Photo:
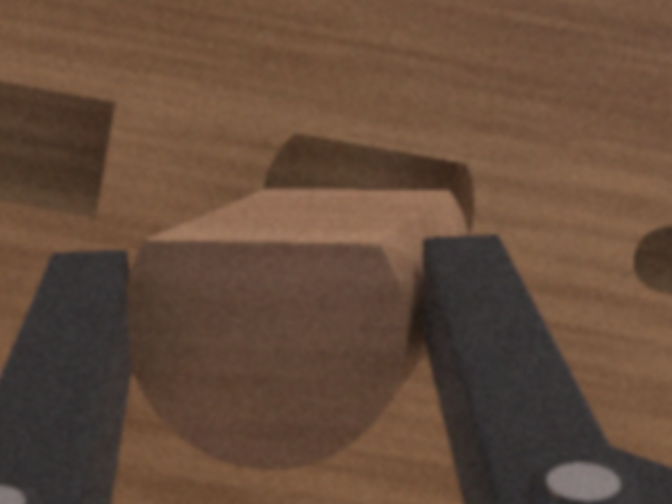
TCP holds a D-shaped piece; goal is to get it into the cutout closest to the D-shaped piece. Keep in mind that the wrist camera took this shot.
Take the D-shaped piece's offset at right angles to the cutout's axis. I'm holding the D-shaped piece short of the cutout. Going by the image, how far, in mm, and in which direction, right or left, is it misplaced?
3 mm, left

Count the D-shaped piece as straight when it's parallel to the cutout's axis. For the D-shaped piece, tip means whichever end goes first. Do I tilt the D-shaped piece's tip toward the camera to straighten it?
Yes.

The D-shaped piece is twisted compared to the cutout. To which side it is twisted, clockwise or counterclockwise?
Counterclockwise

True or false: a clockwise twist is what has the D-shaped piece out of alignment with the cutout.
False

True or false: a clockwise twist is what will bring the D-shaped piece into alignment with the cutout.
True

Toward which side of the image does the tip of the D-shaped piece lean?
Right

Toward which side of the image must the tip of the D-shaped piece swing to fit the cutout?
Left
